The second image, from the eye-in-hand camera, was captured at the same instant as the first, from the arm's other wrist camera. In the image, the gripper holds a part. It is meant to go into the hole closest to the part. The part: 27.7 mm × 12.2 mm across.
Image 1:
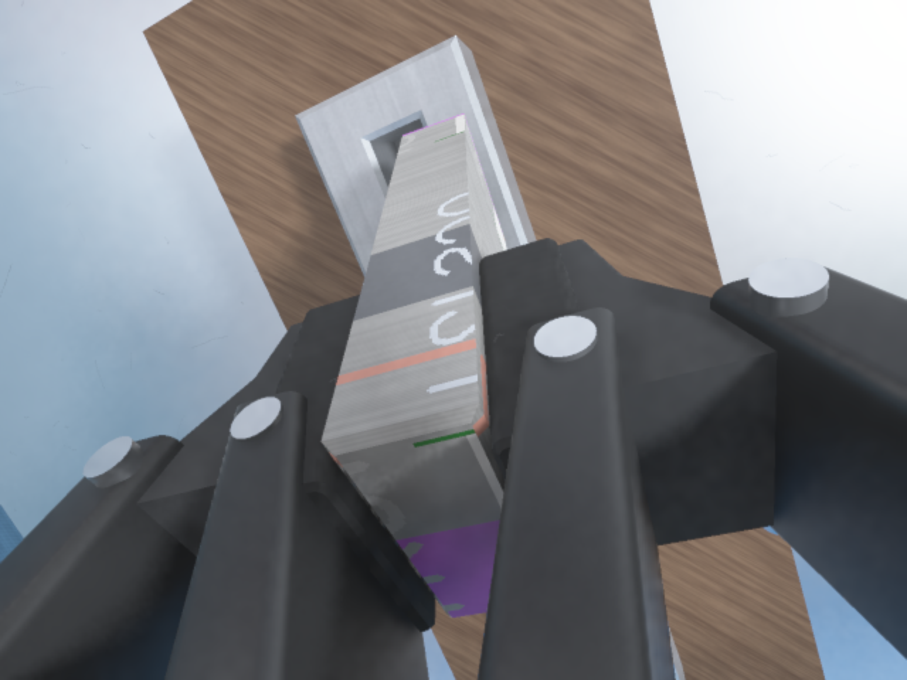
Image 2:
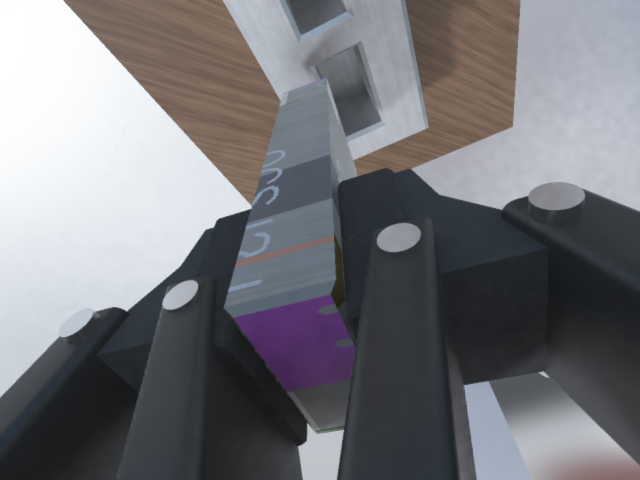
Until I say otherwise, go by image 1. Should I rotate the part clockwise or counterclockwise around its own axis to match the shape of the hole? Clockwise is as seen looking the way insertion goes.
counterclockwise

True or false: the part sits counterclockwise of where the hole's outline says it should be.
False.

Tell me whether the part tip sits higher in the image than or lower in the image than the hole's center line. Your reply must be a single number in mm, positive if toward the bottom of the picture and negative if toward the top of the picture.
-1.4

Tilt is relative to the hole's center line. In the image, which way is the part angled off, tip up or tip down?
Tip up

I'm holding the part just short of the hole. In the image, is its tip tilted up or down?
Up

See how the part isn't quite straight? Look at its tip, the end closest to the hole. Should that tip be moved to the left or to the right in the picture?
Right

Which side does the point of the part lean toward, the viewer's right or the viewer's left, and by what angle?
The viewer's left, 11°

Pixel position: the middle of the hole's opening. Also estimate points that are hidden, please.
(416, 191)

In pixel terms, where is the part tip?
(457, 190)

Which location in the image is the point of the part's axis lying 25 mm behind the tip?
(457, 249)

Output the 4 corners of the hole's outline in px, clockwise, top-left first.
(367, 141), (418, 117), (464, 240), (415, 258)

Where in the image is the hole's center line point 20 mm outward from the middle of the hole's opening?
(389, 199)

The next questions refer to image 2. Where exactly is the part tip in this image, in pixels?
(321, 132)

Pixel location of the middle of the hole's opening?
(351, 98)

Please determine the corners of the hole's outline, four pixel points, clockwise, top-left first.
(315, 68), (358, 47), (382, 123), (346, 139)

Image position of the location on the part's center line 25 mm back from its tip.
(322, 173)

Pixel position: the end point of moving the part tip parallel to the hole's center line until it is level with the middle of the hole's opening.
(313, 106)

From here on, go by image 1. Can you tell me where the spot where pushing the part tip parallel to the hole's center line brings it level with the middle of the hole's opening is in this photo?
(467, 186)

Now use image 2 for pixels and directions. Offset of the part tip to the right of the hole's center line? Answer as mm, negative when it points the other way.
-11.6

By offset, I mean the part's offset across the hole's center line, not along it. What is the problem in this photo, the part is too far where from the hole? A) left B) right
A

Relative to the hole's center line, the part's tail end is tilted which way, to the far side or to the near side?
near side

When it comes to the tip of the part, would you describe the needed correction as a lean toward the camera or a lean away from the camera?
Toward
